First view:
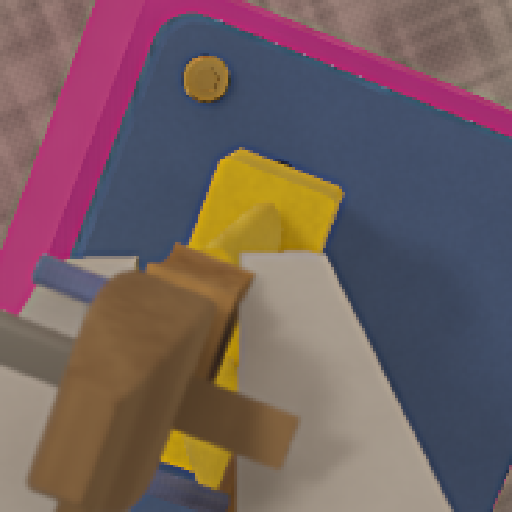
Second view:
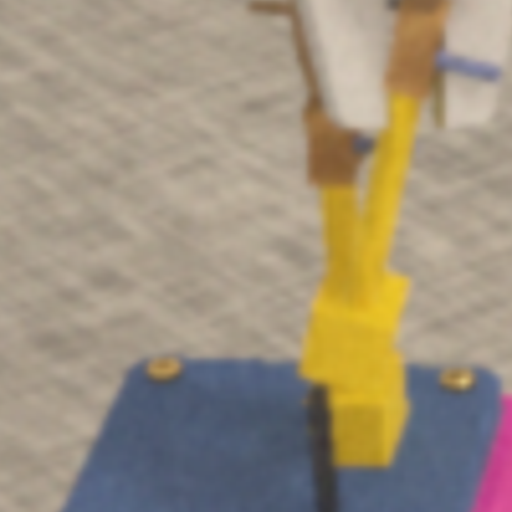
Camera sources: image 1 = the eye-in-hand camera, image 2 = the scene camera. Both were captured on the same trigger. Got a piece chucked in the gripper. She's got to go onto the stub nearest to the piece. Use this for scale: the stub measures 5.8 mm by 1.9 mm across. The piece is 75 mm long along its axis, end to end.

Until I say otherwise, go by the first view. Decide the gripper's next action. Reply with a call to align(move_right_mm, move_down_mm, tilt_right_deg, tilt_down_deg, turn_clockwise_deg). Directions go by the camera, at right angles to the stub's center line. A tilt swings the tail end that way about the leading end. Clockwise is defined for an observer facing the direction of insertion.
align(4.1, -1.0, 15, 4, 1)

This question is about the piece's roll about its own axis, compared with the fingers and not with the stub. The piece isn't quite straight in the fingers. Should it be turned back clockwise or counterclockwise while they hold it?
It should be turned back counterclockwise, 22.2 degrees.

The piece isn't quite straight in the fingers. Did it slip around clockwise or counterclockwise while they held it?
It slipped around clockwise, 22.2 degrees.
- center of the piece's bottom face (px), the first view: (263, 242)
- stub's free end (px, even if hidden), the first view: (303, 222)
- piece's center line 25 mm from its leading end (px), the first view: (223, 285)
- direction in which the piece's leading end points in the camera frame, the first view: [0.09, -0.15, 0.98]
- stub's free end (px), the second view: (317, 392)
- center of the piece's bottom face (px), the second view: (346, 360)
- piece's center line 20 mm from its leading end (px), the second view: (378, 217)
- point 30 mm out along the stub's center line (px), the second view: (297, 171)
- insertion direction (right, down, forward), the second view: [0.01, 0.85, 0.52]
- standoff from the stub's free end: 0.0033 m
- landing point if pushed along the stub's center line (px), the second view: (348, 383)
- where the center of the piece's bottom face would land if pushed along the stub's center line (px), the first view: (258, 235)

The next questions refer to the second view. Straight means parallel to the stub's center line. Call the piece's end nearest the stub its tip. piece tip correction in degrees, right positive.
15.0
